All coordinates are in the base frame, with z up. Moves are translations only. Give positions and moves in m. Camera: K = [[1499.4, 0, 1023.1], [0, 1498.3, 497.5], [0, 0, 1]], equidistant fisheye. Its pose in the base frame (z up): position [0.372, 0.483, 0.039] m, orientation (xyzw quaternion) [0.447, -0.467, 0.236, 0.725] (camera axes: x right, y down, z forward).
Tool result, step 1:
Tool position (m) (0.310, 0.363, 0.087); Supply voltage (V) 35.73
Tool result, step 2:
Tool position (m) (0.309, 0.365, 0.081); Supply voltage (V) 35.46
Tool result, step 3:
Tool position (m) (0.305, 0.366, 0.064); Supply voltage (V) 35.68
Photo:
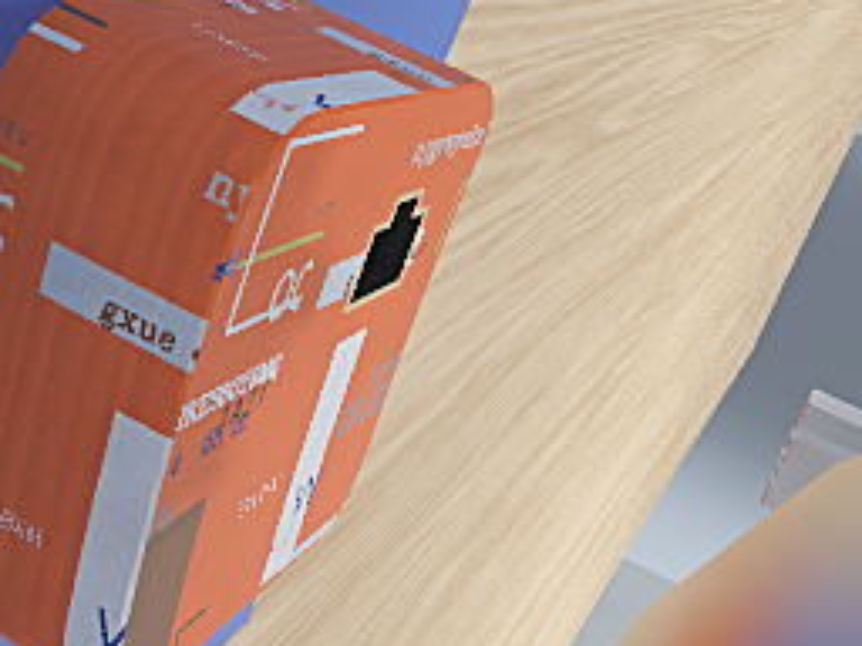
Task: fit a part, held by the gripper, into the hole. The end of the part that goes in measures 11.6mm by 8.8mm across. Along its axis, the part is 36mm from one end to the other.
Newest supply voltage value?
35.68 V

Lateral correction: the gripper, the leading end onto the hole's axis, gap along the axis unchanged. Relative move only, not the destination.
(0.000, 0.000, 0.000)

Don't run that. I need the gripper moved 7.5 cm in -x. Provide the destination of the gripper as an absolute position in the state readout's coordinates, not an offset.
(0.230, 0.366, 0.064)
